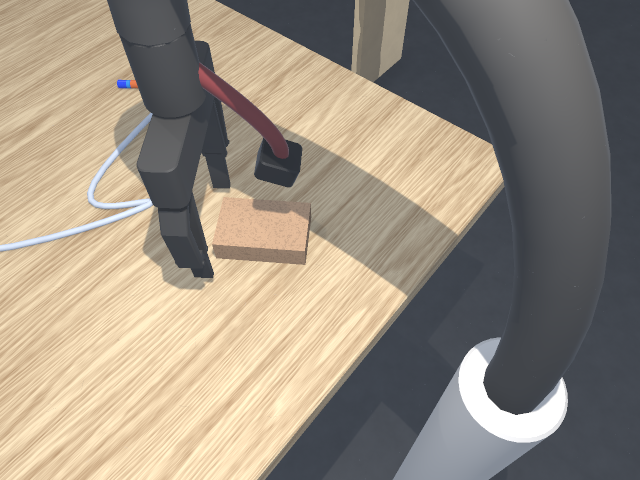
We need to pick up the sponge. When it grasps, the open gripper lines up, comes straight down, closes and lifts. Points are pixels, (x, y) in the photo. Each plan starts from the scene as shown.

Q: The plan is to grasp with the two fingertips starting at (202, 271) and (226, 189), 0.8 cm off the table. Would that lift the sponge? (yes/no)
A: yes

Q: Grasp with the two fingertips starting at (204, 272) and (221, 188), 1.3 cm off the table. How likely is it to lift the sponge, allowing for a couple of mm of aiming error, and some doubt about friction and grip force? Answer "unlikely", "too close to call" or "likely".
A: too close to call

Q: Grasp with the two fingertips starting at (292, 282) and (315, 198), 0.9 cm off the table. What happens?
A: It's held firmly, and lifts cleanly.
